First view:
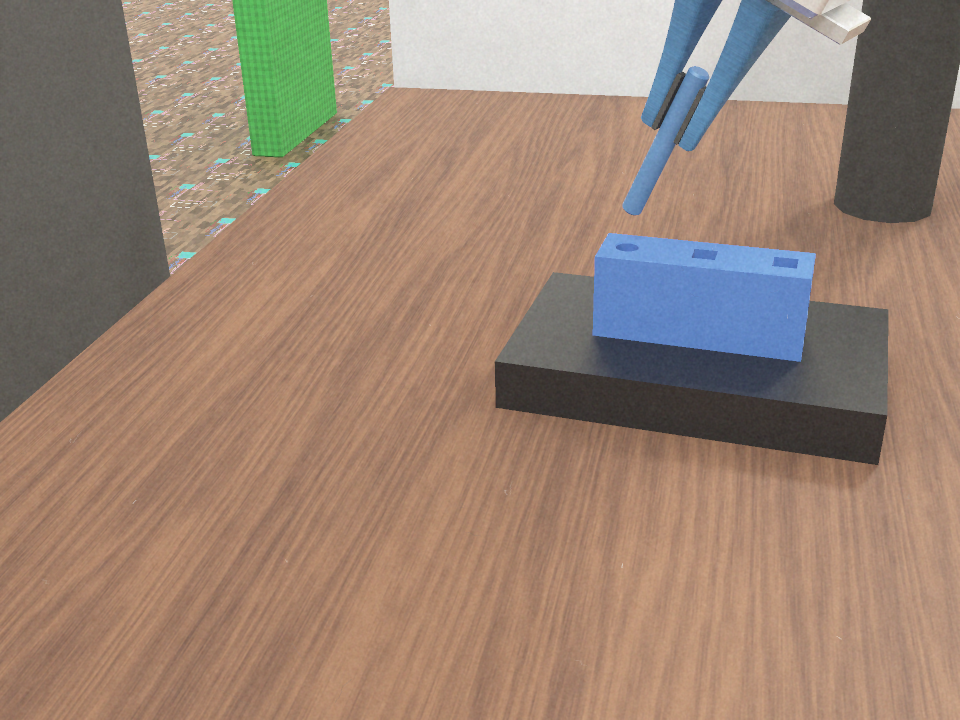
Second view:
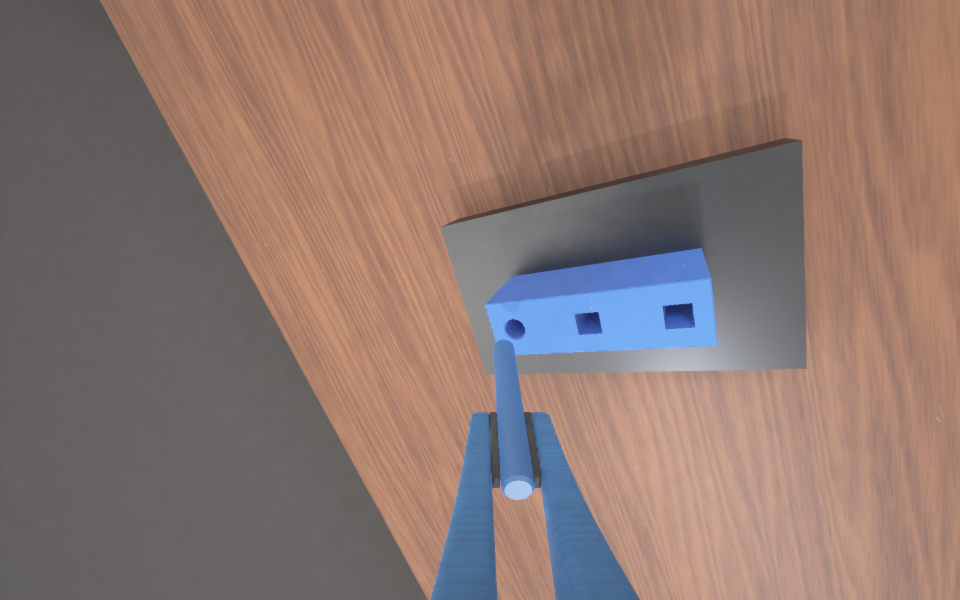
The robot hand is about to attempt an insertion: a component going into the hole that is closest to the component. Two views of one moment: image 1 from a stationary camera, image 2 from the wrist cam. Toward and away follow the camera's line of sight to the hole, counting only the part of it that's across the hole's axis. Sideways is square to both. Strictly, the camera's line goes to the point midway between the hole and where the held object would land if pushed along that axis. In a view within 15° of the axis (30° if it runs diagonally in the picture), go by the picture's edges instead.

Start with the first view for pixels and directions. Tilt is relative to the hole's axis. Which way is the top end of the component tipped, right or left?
It's tipped right.

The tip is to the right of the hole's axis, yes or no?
yes

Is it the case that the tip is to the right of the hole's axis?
yes

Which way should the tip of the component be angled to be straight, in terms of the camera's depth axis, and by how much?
Toward the camera, 11°

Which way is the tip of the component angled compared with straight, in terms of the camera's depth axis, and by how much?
Away from the camera, 11°

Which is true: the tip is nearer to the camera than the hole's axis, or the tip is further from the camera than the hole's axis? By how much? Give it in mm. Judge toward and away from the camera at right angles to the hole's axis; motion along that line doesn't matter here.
nearer, 0.2 mm

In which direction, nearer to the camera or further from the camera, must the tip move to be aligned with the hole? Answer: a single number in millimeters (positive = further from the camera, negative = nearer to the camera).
0.2
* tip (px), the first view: [631, 210]
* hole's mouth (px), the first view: [627, 246]
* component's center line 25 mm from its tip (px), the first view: [655, 161]
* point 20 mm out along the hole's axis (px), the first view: [629, 202]
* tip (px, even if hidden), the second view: [503, 347]
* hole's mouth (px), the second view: [514, 329]
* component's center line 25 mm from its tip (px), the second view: [507, 385]
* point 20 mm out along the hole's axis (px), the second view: [498, 351]
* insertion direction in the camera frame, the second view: [0.40, -0.39, 0.83]
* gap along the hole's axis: 16.7 mm
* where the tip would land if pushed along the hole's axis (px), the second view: [516, 329]
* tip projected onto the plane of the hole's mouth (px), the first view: [629, 246]
